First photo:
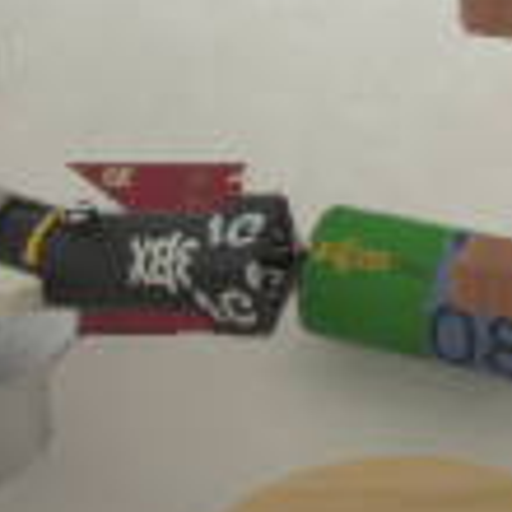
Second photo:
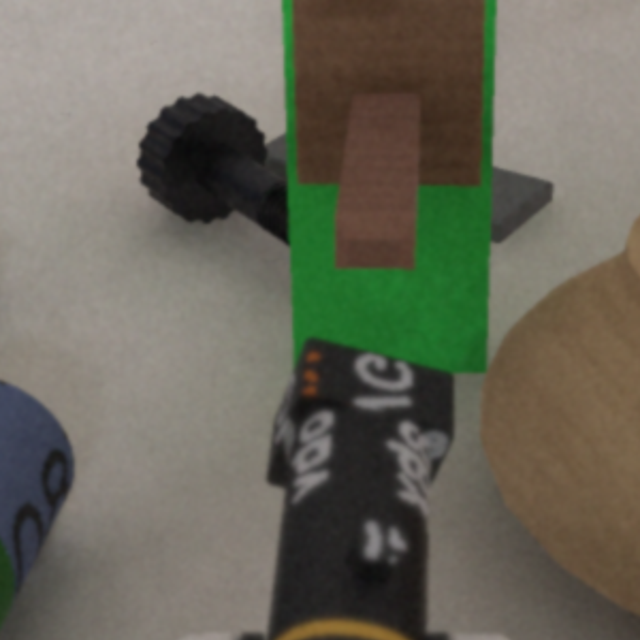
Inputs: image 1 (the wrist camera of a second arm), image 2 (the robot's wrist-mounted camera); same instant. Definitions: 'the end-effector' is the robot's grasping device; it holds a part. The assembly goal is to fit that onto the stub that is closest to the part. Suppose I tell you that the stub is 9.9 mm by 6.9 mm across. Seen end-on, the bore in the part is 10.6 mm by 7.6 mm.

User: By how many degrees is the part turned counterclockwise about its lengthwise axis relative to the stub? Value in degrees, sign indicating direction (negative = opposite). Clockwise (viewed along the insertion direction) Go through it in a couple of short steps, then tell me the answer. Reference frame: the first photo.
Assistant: Across its leading end, its midline runs from [264, 228] to [290, 297]
Matched to the stub, that would run from [270, 219] to [285, 306]
So it's rolled about 18° clockwise
Answer: -18

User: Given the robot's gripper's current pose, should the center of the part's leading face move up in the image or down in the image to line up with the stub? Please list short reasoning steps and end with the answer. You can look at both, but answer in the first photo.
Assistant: Leading end at [278, 263], stub at [453, 268]
Gap along the axis ≈ 26.0 mm
Pushed straight on, it lands at [452, 292]
Its miss has a component of 24.2 px down in the image
Scale that way ≈ 7.33 px/mm
Offset = 24.2 / 7.33 = 3.3 mm
Answer: up

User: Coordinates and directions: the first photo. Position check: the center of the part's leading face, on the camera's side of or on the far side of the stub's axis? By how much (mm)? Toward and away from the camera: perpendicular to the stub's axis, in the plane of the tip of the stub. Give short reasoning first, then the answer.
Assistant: The first photo: leading end at [278, 263], stub at [453, 268]
The second photo: leading end at [363, 398], stub at [374, 251]
Let g be the gap along the axis, d the offset away from the first photo's camera, and s the offset downward in the first photo
s ≈ 3.3 mm
In the first photo it looks 24.9 mm out along the axis: 0.97 g - 0.23 d = 24.9
In the second photo it looks 0.3 mm across the axis (right is positive): -0.83 d + 0.56 s = 0.3
Solving: g = 26.1 mm, d = 1.9 mm
Answer: far side, 1.9 mm

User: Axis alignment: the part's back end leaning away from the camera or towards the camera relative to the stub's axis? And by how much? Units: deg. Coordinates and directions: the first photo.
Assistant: away, 4°

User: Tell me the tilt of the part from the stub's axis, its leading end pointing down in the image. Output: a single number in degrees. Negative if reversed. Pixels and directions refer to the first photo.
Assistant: -8

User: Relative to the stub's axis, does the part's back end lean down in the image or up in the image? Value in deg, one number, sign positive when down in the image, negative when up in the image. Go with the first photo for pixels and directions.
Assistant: 8

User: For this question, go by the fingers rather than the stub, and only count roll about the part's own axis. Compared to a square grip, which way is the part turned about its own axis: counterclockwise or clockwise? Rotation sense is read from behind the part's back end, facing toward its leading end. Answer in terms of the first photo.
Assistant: clockwise
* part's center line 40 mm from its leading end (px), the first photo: [35, 260]
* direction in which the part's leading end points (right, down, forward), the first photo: [0.97, -0.02, -0.25]
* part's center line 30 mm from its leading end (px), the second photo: [347, 627]
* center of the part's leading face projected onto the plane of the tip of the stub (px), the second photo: [374, 278]
